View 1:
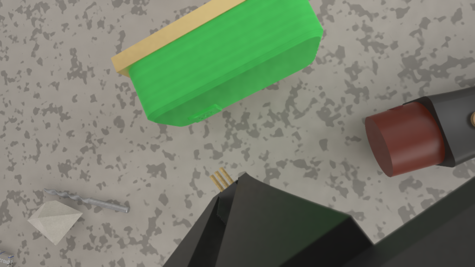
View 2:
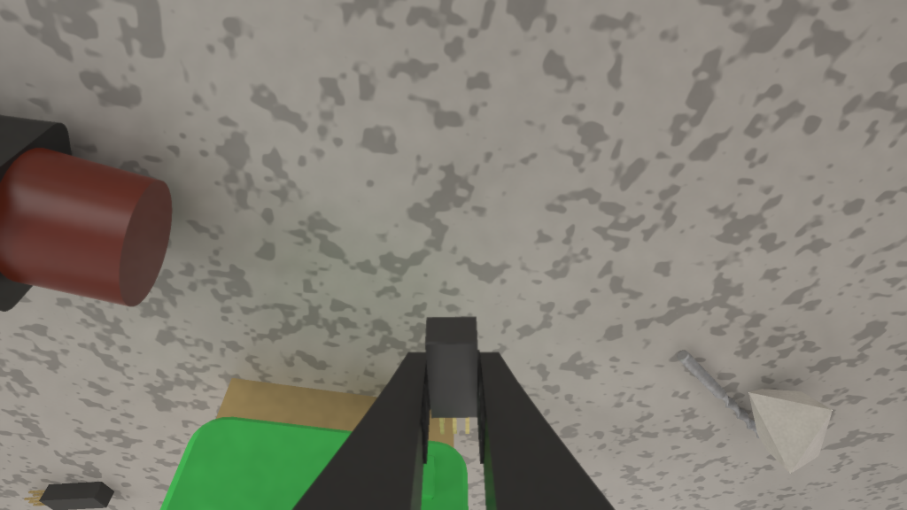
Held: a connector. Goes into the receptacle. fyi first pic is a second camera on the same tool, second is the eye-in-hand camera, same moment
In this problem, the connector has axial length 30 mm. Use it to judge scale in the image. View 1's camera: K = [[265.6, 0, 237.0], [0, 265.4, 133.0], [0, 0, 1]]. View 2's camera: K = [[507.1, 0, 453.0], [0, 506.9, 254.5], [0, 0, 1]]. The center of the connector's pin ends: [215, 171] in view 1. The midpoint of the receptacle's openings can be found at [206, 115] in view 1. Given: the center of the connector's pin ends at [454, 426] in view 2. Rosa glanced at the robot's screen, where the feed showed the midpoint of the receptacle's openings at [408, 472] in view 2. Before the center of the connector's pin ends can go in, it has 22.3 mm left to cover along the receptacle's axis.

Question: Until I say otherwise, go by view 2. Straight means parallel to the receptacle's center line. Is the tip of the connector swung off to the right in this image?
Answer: Yes.
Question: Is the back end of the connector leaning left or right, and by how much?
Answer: Left, 14.1°
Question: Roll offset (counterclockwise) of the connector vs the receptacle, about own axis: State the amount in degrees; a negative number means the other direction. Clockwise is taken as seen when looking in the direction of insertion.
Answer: 0.0
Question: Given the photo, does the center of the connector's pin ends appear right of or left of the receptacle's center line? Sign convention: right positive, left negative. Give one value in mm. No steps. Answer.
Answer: 5
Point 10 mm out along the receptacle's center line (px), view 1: [216, 137]
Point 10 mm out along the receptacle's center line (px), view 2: [416, 451]
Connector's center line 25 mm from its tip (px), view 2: [452, 347]
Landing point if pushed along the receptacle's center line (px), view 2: [432, 475]
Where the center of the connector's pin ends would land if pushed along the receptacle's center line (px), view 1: [194, 121]
